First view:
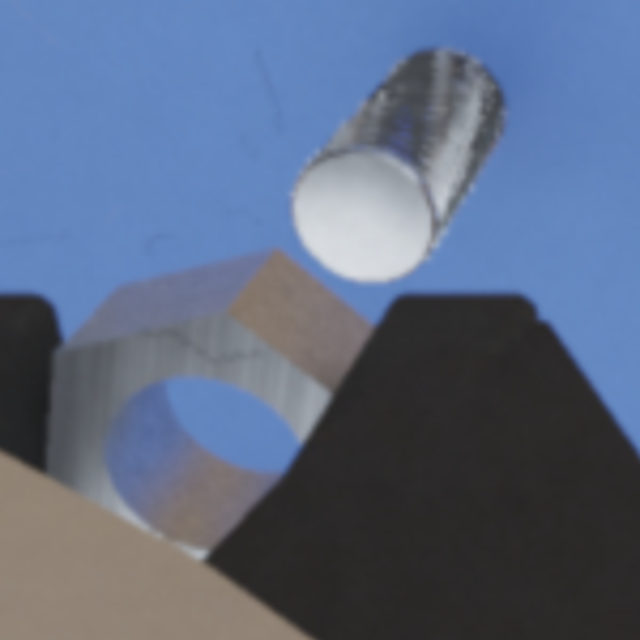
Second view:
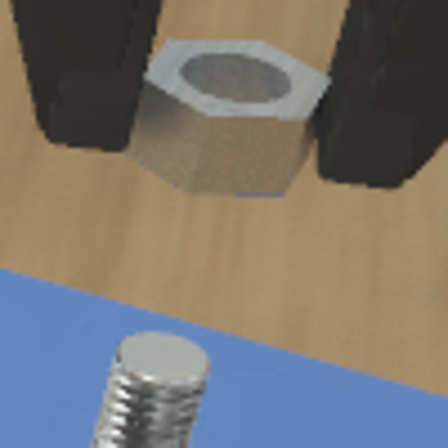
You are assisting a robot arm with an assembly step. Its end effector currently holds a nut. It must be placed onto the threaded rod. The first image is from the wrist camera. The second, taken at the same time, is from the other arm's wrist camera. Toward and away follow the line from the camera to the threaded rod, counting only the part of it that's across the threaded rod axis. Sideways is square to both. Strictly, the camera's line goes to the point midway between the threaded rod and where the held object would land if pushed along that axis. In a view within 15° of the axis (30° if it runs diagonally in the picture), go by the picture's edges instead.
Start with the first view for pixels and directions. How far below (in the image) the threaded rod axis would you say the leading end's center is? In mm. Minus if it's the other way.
1.7

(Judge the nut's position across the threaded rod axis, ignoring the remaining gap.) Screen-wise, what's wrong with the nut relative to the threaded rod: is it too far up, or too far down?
It's too far down on the screen.

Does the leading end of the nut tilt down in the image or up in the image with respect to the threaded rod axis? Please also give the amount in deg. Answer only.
up, 1°

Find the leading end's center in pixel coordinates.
(260, 391)

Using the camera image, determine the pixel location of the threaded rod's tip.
(363, 218)

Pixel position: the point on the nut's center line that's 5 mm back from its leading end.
(230, 434)

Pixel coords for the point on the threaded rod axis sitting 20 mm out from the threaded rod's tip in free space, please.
(268, 347)

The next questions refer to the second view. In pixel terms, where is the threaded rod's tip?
(163, 356)

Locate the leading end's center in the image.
(214, 156)

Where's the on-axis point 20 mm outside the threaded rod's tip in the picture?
(209, 185)

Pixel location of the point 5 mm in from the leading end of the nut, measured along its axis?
(227, 110)

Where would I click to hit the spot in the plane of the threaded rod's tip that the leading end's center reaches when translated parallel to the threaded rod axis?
(163, 347)

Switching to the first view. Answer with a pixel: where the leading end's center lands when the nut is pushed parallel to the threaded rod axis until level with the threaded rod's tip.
(367, 241)

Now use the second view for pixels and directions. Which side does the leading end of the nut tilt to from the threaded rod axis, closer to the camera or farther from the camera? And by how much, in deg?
closer, 1°
